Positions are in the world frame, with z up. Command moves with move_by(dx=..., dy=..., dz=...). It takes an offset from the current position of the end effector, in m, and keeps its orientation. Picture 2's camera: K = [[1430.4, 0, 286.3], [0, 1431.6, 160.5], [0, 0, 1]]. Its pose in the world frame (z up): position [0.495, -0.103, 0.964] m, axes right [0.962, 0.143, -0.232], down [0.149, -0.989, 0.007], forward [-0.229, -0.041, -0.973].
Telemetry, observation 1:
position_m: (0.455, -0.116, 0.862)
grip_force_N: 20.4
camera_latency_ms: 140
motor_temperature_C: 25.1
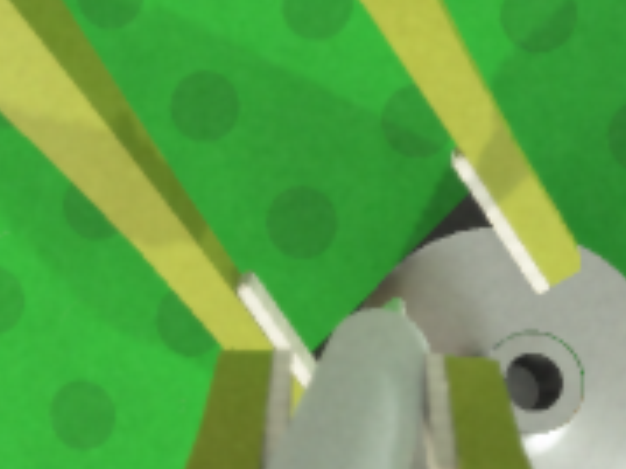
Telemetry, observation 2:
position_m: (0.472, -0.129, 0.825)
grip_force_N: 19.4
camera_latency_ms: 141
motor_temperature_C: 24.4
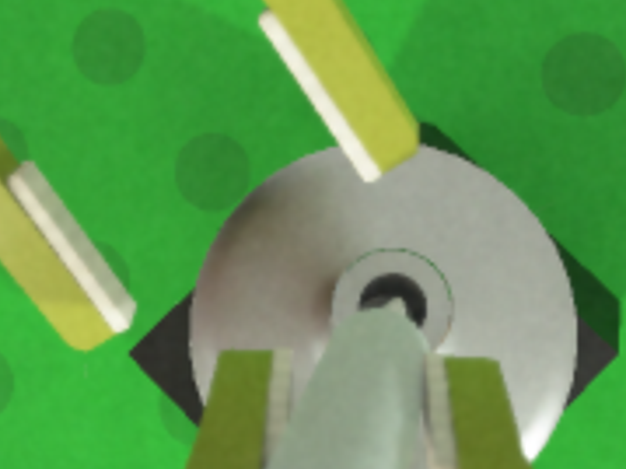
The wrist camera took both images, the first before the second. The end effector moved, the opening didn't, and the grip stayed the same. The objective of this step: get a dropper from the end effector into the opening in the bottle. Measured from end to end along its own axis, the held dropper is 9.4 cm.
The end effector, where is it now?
(0.472, -0.129, 0.825)

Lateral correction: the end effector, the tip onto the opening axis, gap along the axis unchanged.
move_by(dx=0.000, dy=0.000, dz=0.000)

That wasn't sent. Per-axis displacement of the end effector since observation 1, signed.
(0.017, -0.013, -0.037)

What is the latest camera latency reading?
141 ms

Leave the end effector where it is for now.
move_by(dx=0.000, dy=0.000, dz=0.000)
